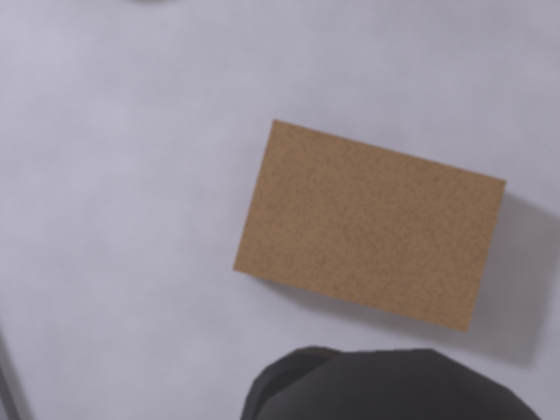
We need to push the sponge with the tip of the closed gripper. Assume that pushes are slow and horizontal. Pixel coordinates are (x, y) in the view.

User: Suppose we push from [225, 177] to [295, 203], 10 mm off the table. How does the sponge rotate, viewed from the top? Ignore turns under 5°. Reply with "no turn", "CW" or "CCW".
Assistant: no turn
